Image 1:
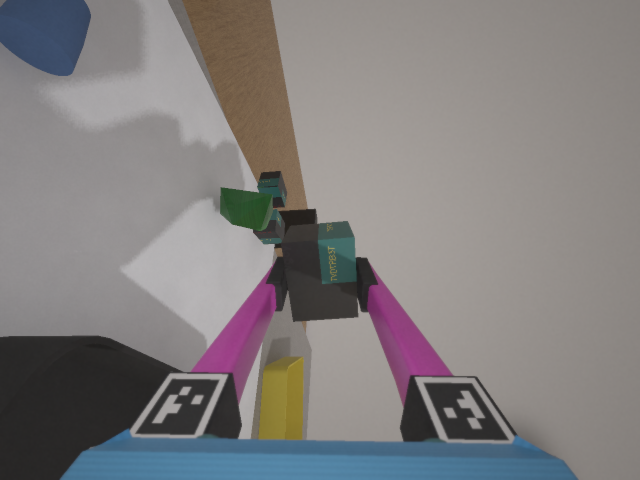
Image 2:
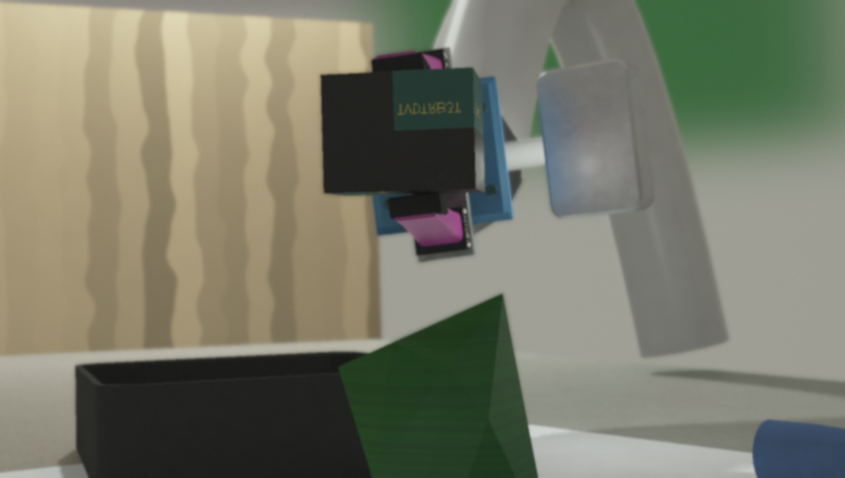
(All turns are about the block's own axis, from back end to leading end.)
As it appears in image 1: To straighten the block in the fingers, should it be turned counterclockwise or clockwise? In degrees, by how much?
Clockwise, 6°

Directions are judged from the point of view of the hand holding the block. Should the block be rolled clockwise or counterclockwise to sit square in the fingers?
Clockwise

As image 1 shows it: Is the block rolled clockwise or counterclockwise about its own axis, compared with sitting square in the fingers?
Counterclockwise

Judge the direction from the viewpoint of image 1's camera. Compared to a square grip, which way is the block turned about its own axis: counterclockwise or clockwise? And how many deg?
Counterclockwise, 6°
